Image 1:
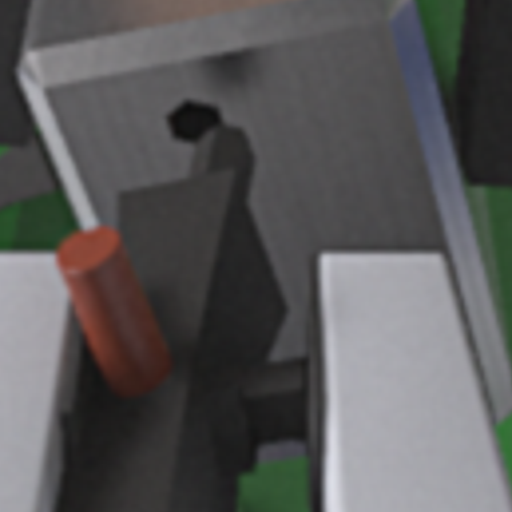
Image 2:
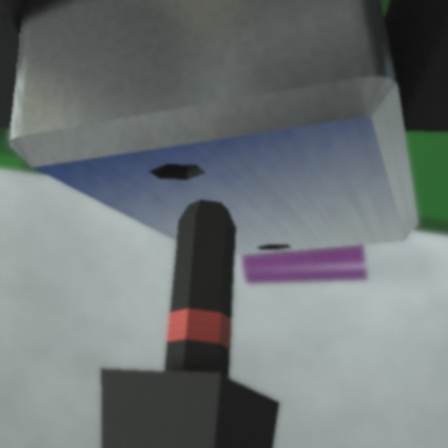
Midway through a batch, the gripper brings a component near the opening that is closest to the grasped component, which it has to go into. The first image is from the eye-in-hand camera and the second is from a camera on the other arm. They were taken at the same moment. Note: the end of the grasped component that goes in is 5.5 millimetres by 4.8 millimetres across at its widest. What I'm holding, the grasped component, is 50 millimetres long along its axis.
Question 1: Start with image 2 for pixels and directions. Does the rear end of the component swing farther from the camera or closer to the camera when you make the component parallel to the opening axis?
Farther
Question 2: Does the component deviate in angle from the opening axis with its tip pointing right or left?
Right
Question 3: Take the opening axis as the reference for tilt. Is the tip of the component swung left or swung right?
It's swung right.
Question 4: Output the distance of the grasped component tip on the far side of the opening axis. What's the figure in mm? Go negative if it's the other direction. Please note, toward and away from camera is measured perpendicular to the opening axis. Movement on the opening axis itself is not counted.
-2
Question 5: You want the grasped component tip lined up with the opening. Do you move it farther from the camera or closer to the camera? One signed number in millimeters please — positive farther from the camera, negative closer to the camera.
2
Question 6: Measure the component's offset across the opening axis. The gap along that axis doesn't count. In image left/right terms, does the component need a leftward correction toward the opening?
Yes
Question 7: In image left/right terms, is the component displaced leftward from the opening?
No
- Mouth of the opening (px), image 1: [195, 123]
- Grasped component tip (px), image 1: [228, 140]
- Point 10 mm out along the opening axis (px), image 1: [191, 201]
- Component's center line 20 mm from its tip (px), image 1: [196, 289]
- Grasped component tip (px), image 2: [208, 206]
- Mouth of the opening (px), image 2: [177, 172]
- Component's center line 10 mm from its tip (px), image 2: [200, 316]
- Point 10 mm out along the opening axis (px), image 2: [180, 275]
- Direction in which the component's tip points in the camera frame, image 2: [0.10, -0.84, 0.54]
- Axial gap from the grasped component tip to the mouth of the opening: 4 mm
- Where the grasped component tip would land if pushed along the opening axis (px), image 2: [206, 165]
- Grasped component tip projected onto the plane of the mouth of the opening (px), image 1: [229, 109]
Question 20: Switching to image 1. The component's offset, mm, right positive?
3 mm
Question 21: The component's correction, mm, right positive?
-3 mm
